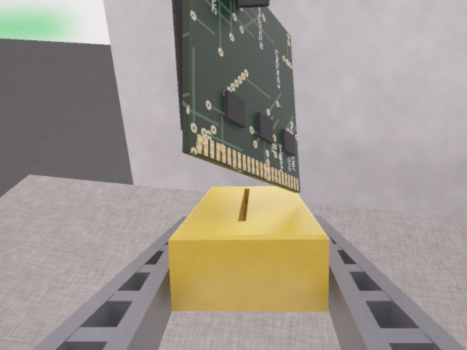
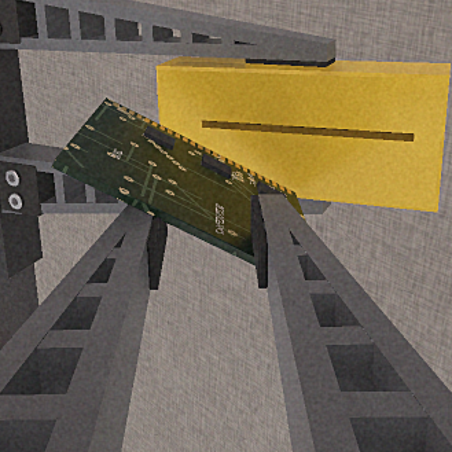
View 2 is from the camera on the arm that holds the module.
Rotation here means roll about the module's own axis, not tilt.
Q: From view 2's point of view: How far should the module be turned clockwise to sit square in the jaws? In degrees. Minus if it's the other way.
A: -29
